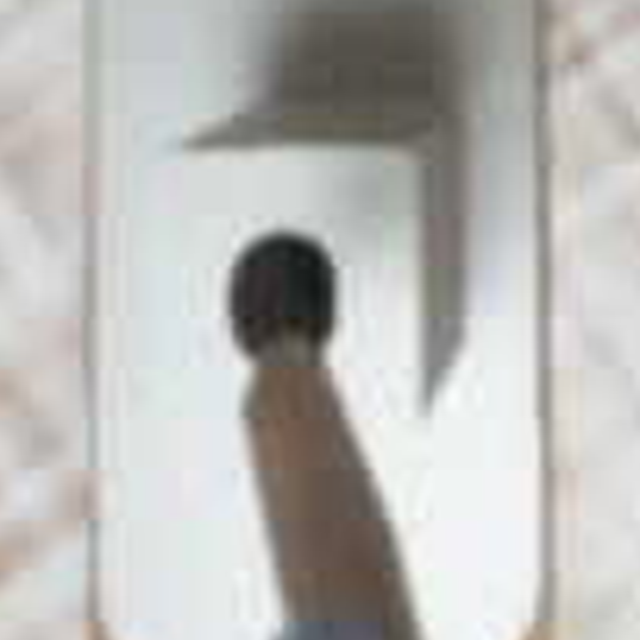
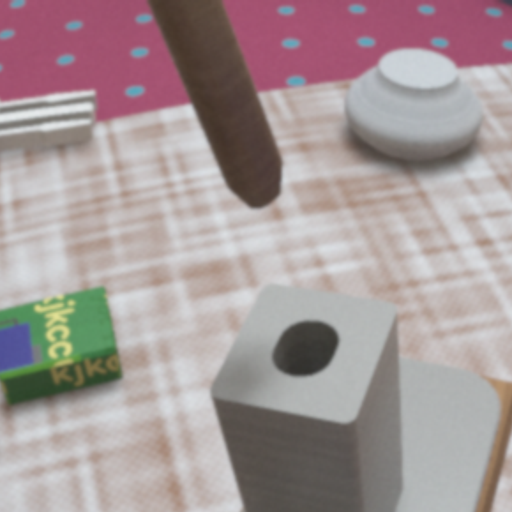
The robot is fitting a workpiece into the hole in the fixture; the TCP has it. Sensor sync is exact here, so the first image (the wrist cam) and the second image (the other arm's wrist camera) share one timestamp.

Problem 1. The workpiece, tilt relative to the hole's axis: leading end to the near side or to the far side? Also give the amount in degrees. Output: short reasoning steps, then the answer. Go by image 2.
If it were straight, the workpiece would be seen about 54° from end-on
It's seen about 59° from end-on
Its rear end leans 59 - 54 = 5° to the far side, so its leading end points to the near side
So: Near side, 5°
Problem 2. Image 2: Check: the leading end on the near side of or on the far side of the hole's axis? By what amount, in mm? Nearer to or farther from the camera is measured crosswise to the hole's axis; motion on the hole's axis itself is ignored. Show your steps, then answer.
Leading end at [264, 198], hole at [305, 347]
Gap along the axis ≈ 24.7 mm
Pushed straight in, it lands at [287, 332]
Its miss has a component of 17.7 px to the far side
Scale that way ≈ 4.91 px/mm
Offset = 17.7 / 4.91 = 3.6 mm
So: Far side, 3.6 mm
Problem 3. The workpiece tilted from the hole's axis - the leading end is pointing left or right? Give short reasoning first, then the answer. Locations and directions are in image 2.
Leading end at [264, 198]
20 mm back along its center line: [210, 63]
If it were straight, that would be at [241, 61]
The difference has a component of 30.9 px left
At about 8.85 px/mm, that's 30.9 / 8.85 = 3.5 mm
Its rear end leans asin(3.5 / 20) = 10° that way, so its leading end points right
So: Right
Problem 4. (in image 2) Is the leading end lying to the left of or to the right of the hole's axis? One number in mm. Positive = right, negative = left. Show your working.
Leading end at [264, 198], hole at [305, 347]
Gap along the axis ≈ 24.7 mm
Pushed straight in, it lands at [287, 332]
Its miss has a component of 15.4 px left
Scale that way ≈ 6.93 px/mm
Offset = 15.4 / 6.93 = 2.2 mm
So: -2.2
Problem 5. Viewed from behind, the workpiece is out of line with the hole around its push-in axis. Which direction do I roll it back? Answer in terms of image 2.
Counterclockwise
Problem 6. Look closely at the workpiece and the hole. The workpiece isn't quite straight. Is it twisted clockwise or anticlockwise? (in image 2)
clockwise
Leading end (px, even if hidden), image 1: [282, 383]
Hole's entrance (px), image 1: [282, 301]
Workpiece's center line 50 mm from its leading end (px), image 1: [328, 533]
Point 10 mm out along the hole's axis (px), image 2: [298, 297]
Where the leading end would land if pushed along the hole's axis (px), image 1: [327, 329]
